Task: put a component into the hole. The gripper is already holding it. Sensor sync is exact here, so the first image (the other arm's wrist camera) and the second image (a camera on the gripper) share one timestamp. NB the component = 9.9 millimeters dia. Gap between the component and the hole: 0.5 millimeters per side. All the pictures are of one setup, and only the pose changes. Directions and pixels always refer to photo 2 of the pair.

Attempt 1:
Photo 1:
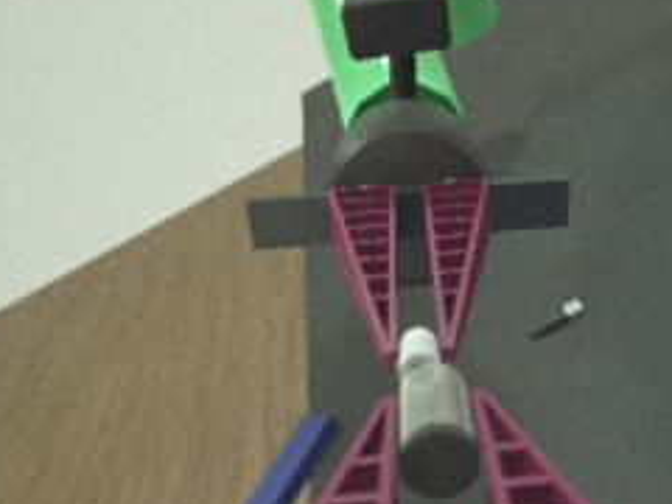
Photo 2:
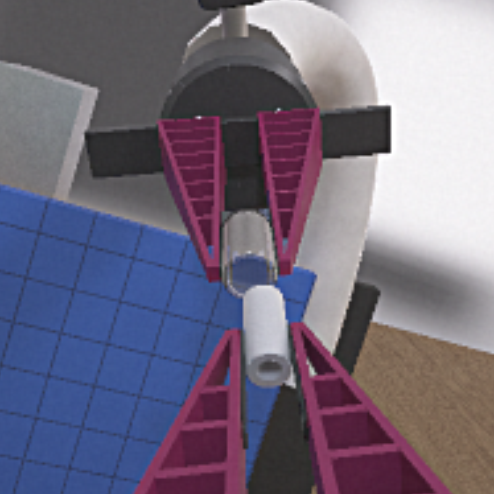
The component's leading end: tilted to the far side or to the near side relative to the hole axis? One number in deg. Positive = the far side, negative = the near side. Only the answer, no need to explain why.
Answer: -7
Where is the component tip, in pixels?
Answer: (262, 301)

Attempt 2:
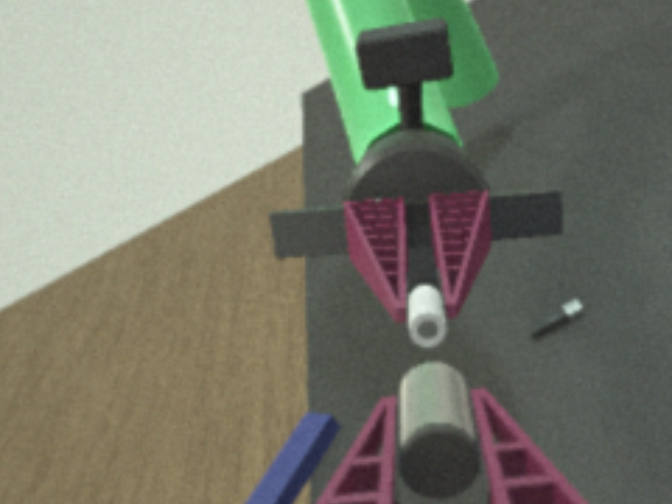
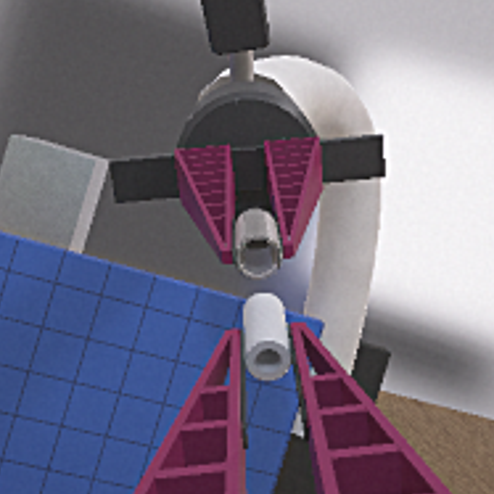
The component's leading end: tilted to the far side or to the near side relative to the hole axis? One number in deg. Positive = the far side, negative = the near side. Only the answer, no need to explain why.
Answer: 0
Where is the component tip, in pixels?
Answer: (263, 311)

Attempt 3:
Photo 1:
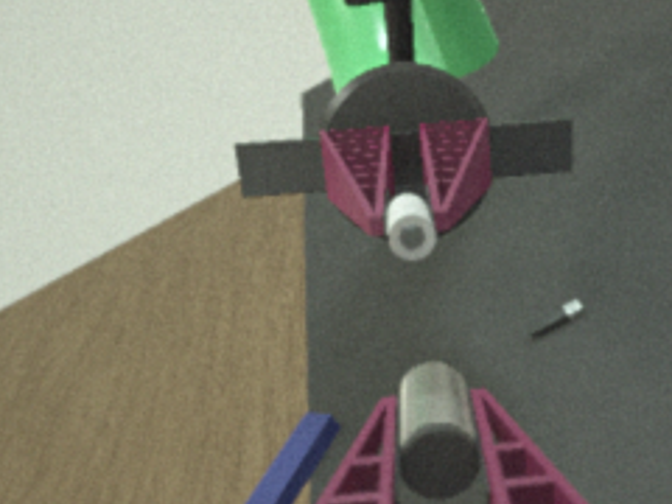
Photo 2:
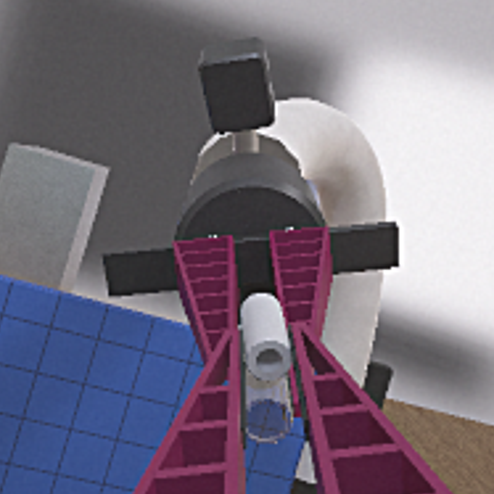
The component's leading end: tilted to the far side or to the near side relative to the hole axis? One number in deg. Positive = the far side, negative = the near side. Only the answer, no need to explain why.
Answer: 0
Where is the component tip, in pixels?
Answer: (261, 311)

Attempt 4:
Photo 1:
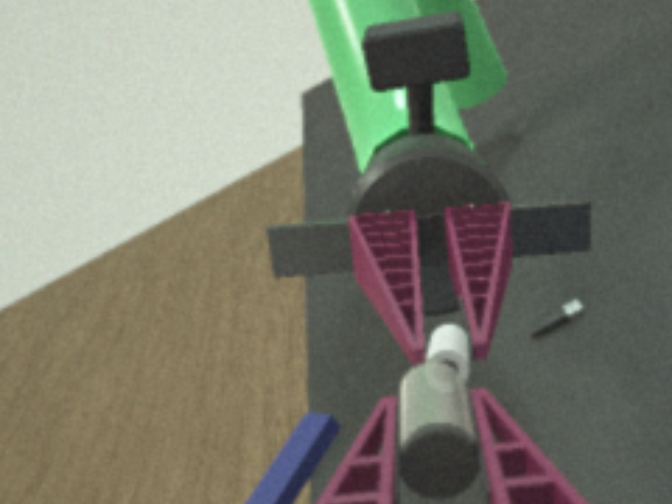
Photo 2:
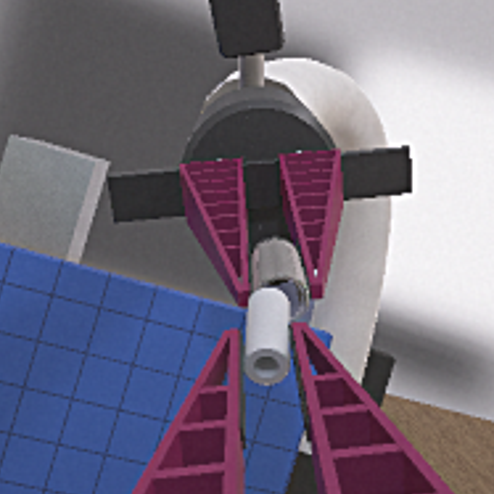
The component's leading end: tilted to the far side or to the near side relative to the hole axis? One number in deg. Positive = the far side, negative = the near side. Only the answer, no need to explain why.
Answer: -7
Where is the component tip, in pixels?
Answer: (268, 305)
